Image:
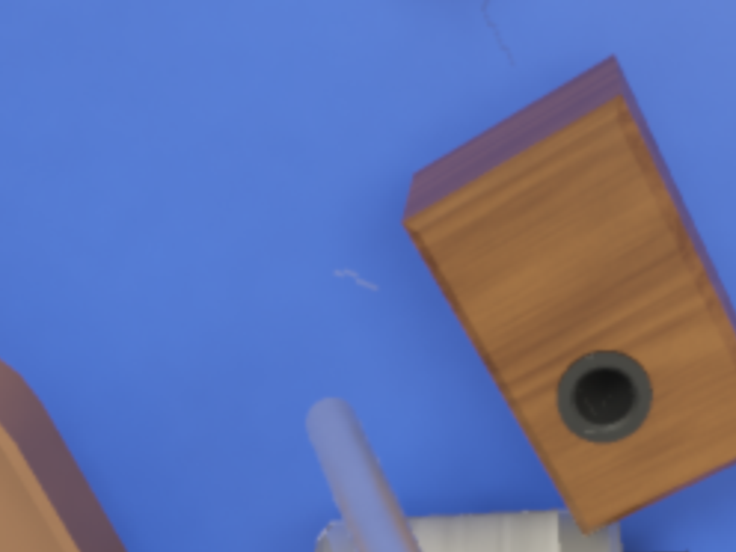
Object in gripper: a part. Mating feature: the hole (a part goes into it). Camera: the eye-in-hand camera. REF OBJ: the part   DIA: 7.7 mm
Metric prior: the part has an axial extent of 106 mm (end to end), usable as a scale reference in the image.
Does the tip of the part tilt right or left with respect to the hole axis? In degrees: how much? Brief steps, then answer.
Tip at (331,422)
30 mm back along its center line: (372,513)
If it were straight, that would be at (305,518)
The difference has a component of 65.8 px right
At about 7.71 px/mm, that's 65.8 / 7.71 = 8.5 mm
Its back end leans asin(8.5 / 30) = 16° that way, so its tip points left
Answer: 16° left
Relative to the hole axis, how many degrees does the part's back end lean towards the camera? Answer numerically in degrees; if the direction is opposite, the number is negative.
2
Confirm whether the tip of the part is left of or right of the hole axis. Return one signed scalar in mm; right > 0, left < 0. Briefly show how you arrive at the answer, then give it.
Tip at (331,422), hole at (604,399)
Gap along the axis ≈ 12.6 mm
Pushed straight in, it lands at (341,388)
Its miss has a component of 263.0 px left
Scale that way ≈ 6.55 px/mm
Offset = 263.0 / 6.55 = 40.2 mm
Answer: -40.2
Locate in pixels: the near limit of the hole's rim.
(608,370)
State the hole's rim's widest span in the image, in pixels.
61
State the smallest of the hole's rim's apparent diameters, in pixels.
56
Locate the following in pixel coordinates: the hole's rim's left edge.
(574,396)
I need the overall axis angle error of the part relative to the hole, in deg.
17
